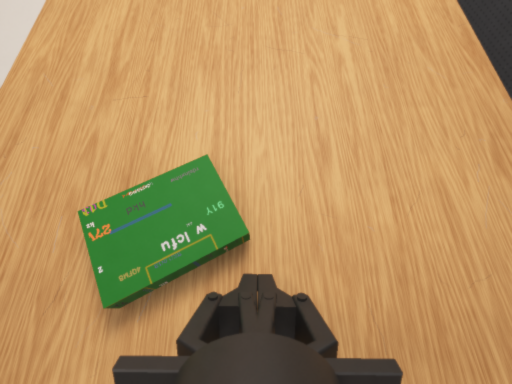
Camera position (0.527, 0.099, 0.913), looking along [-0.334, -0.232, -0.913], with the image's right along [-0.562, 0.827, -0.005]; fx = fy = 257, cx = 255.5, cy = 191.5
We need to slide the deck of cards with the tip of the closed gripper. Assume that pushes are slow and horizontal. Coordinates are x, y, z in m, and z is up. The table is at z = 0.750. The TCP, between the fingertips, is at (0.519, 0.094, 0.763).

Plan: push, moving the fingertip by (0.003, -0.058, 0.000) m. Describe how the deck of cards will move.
It slides along with almost no turn.

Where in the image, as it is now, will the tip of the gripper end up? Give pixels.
(174, 233)

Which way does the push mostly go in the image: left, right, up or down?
left

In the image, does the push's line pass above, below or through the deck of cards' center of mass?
Through it

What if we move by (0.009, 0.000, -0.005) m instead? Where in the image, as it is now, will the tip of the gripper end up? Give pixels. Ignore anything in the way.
(248, 302)
